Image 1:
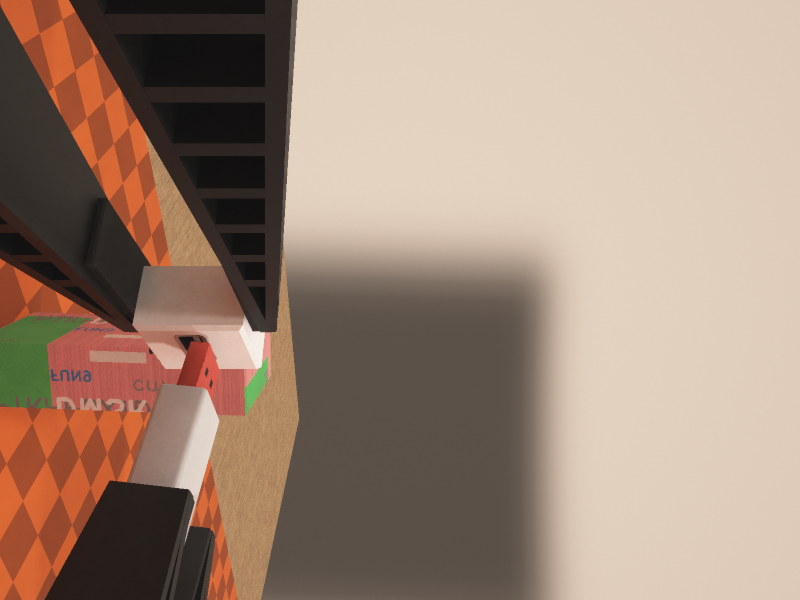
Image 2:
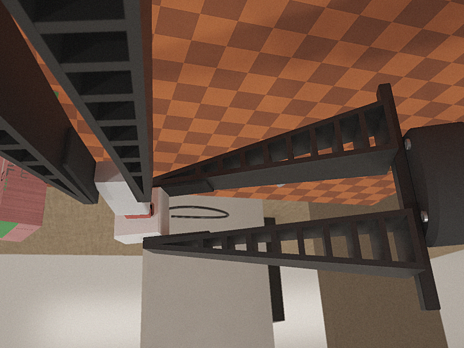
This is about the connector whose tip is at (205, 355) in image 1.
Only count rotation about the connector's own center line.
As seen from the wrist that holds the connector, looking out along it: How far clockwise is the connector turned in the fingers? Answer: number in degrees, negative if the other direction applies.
0
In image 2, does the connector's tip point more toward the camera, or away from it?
away
